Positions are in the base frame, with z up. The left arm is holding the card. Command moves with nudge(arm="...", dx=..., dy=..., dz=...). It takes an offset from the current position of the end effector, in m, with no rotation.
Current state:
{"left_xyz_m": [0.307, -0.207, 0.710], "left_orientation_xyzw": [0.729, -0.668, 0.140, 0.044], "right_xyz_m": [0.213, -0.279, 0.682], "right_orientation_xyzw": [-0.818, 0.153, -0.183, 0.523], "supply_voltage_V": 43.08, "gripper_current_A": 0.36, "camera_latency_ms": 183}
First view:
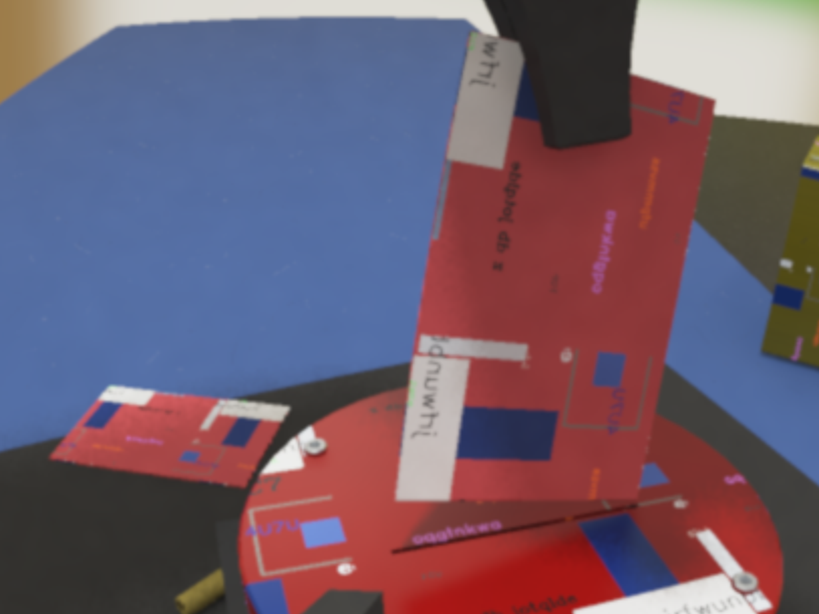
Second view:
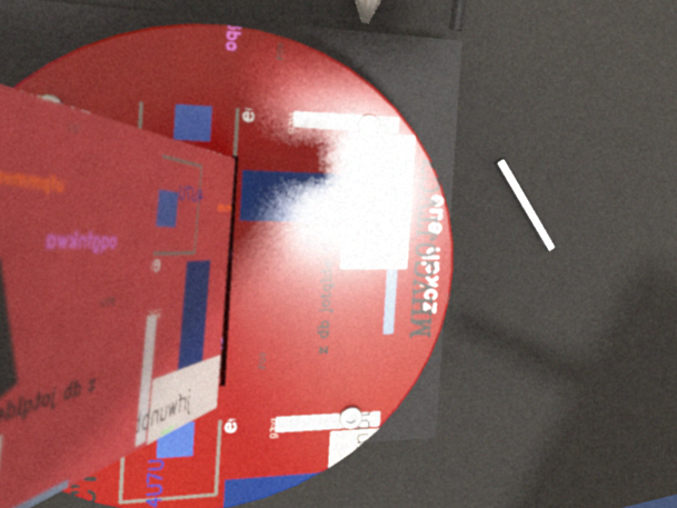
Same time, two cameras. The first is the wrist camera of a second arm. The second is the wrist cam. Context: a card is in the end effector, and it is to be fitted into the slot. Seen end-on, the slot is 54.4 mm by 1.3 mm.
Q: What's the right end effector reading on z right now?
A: 0.682 m
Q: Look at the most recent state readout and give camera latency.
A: 183 ms
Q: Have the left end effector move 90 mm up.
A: nudge(arm="left", dx=0.000, dy=0.000, dz=0.090)
